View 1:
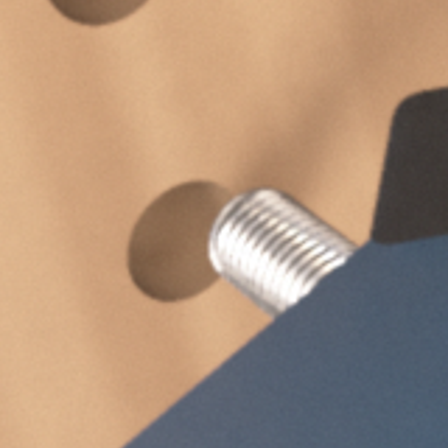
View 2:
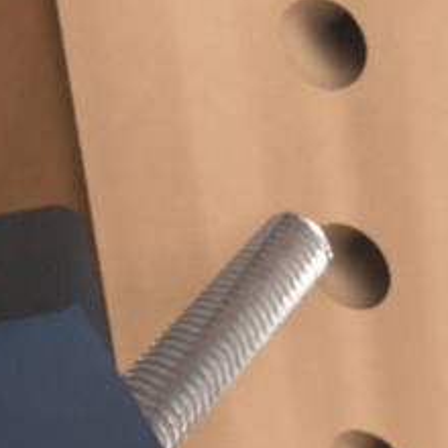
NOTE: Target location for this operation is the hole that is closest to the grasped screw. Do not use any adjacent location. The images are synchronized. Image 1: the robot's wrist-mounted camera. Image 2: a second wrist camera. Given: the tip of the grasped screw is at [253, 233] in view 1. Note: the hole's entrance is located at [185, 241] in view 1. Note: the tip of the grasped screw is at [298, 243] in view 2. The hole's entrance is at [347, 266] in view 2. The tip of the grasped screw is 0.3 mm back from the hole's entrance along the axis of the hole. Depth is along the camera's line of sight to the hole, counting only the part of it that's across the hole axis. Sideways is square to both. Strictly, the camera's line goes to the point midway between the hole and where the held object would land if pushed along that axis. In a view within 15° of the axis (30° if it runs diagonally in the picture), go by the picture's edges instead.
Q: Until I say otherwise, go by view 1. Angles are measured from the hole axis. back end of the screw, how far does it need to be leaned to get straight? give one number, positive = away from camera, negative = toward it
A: +5.0°
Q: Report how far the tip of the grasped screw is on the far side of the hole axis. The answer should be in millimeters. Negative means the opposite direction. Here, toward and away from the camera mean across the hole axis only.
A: 2.1
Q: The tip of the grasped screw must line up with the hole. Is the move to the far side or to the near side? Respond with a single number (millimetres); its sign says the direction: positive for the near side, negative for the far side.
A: 2.1
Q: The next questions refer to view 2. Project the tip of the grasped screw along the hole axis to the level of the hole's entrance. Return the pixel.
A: [300, 240]
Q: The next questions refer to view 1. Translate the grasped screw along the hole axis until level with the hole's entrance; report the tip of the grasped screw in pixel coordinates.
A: [250, 230]
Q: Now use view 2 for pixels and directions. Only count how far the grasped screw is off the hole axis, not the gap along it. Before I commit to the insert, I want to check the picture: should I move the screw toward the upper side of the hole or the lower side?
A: Move it toward the lower side in the picture.
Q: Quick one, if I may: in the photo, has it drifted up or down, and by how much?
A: Up, 2.5 mm
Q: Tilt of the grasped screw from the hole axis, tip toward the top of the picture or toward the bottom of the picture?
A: Up
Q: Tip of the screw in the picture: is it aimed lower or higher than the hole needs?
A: higher
